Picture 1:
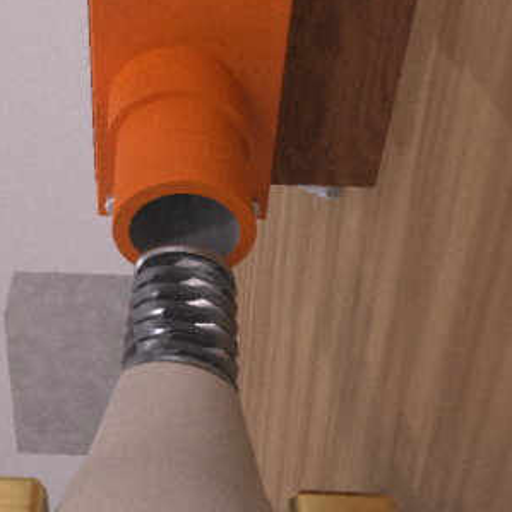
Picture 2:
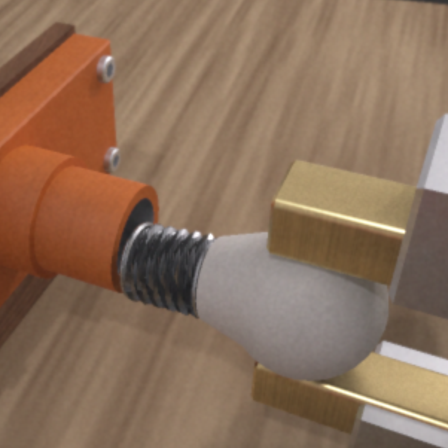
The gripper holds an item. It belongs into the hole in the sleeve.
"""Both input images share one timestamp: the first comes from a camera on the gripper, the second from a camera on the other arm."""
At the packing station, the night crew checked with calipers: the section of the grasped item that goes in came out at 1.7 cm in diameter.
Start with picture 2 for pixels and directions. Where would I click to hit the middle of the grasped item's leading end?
(138,260)
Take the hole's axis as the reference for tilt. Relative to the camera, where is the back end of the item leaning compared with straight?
Toward the camera
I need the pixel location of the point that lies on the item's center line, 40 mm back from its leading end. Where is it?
(331,307)
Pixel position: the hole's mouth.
(136,239)
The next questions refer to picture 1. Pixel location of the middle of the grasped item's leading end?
(184,273)
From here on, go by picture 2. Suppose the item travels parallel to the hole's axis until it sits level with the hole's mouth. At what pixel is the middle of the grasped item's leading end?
(124,256)
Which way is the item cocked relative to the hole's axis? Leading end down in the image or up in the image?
Down
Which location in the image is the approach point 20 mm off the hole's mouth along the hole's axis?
(225,265)
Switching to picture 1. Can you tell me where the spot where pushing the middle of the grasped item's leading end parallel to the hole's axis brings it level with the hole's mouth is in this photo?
(183,255)
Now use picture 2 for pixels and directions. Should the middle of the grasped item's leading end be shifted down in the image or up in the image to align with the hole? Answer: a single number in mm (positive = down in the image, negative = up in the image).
-4.1
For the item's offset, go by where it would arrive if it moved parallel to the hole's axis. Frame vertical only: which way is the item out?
Toward the bottom
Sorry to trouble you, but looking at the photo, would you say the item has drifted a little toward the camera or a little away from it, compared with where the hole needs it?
toward
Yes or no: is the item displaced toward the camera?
Yes
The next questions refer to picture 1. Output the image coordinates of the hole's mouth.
(184,232)
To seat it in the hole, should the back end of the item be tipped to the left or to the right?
right
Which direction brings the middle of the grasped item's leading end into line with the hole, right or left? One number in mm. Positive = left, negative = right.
-0.3
